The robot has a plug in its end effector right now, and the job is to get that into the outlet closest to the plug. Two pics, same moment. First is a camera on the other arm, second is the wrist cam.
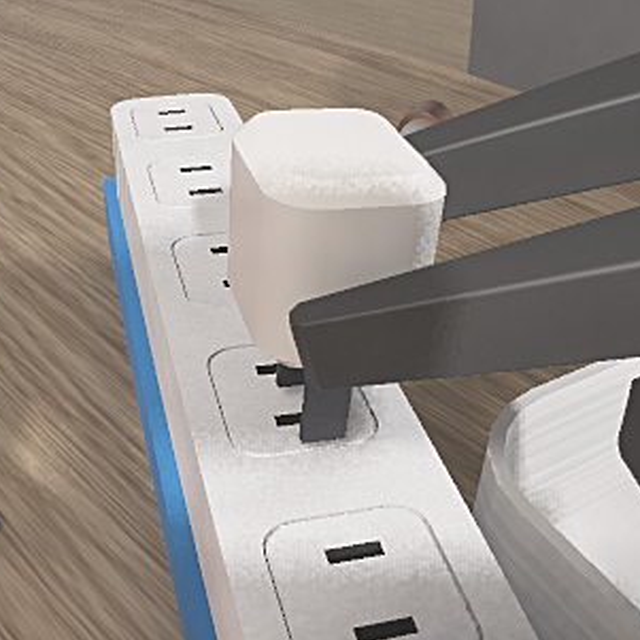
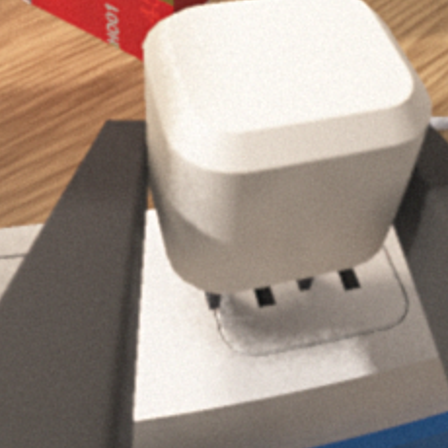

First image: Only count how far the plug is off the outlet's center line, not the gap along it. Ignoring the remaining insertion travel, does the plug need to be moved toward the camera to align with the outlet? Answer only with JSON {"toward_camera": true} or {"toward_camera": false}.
{"toward_camera": false}

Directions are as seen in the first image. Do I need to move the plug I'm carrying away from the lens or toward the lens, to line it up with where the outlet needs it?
I need to move it away from the lens.

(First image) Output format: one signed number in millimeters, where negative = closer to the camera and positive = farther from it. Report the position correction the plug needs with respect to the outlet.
7.3

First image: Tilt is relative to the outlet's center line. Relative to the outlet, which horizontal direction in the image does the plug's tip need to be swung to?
Right

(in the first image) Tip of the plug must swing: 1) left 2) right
2

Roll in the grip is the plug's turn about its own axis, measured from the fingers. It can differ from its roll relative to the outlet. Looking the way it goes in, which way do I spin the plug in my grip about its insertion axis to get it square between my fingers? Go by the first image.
Clockwise

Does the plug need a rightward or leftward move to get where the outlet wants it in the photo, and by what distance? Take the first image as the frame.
Leftward, 3.0 mm
